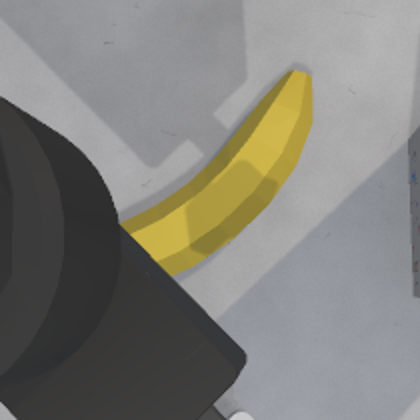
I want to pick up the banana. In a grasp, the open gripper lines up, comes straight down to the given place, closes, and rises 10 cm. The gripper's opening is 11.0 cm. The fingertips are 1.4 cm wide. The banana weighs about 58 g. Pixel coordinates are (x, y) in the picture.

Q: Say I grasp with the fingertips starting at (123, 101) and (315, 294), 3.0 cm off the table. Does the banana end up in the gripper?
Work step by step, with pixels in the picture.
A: Way in: clear.
Between the pads: nothing. They close 0.4 cm short of it.
Answer: No
